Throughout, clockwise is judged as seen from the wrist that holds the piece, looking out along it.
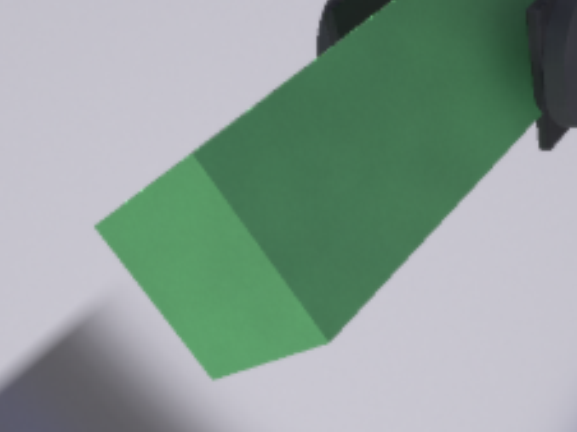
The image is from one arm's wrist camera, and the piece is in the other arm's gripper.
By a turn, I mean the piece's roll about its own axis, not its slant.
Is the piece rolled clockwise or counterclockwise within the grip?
clockwise
